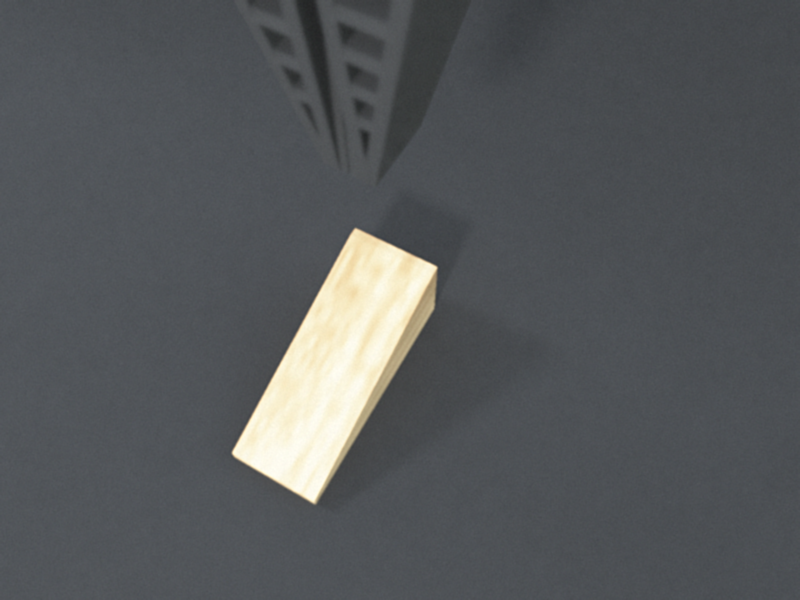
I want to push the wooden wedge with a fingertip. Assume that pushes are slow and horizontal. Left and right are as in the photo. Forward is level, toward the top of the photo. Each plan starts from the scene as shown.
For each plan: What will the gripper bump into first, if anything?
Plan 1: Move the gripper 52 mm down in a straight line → The wooden wedge
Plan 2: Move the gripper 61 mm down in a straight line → The wooden wedge
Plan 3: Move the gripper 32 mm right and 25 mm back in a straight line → Nothing
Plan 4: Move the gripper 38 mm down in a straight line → Nothing
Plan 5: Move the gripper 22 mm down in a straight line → Nothing
